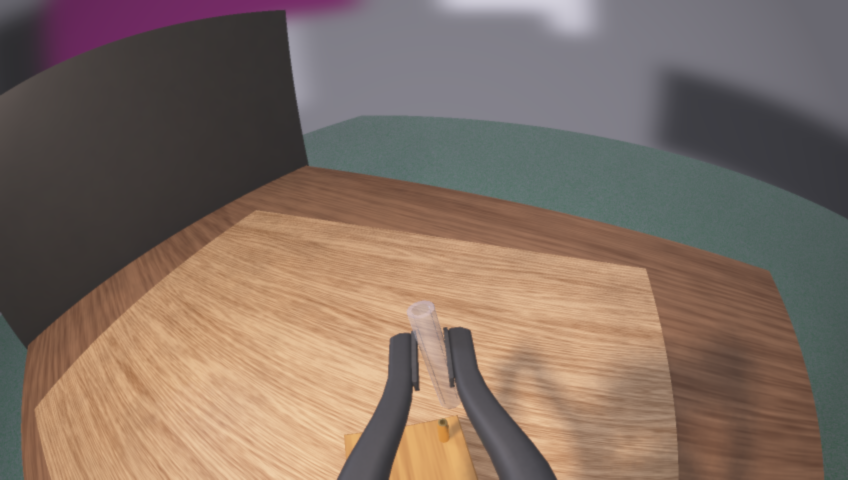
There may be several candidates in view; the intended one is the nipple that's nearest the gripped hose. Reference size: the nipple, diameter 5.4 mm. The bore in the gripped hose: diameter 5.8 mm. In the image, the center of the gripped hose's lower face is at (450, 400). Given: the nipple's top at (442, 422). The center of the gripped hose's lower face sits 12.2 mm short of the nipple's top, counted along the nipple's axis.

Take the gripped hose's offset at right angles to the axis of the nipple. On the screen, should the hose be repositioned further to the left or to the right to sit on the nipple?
It should be repositioned further to the left.
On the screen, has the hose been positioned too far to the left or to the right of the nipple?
It has been positioned too far to the right.
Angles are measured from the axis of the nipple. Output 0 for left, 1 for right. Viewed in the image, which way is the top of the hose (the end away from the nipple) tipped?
0
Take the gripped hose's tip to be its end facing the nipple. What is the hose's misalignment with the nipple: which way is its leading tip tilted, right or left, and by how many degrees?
Right, 9 degrees
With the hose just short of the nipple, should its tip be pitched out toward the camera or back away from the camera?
Back away from the camera
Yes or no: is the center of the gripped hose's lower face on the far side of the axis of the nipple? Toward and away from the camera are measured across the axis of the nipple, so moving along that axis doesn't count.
Yes
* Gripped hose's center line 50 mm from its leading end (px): (420, 310)
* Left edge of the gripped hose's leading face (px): (440, 402)
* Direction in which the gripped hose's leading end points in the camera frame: [0.22, 0.88, 0.42]
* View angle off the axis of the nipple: 24°
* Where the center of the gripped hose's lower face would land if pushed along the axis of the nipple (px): (451, 412)
